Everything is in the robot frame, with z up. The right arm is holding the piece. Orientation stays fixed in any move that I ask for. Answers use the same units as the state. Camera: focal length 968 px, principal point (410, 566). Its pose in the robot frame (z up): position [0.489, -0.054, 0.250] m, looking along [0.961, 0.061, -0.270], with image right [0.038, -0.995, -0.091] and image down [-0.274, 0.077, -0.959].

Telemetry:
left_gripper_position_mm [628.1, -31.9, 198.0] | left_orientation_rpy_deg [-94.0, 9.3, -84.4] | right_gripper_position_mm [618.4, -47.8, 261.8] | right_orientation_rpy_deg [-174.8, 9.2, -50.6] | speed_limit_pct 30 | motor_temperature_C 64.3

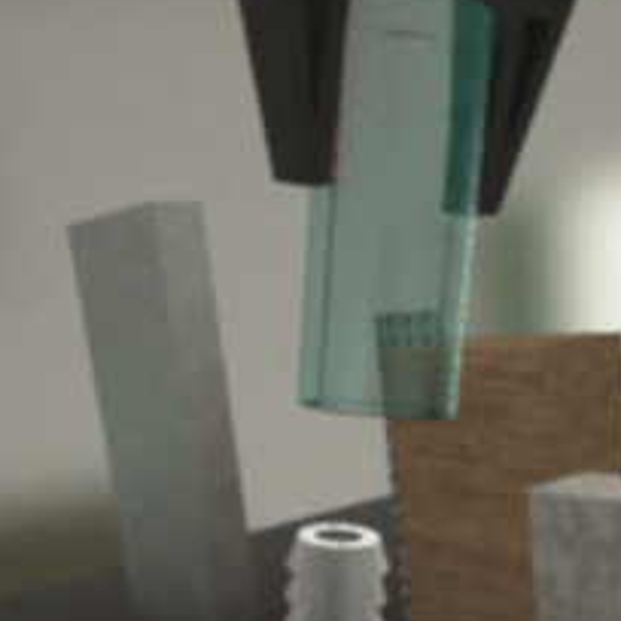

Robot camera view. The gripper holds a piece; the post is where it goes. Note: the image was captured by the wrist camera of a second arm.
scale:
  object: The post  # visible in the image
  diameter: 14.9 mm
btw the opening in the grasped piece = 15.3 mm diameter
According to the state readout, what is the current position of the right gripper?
[618.4, -47.8, 261.8]
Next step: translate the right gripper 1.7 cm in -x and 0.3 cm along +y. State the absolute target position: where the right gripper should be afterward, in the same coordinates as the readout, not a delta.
[601.4, -44.8, 261.8]
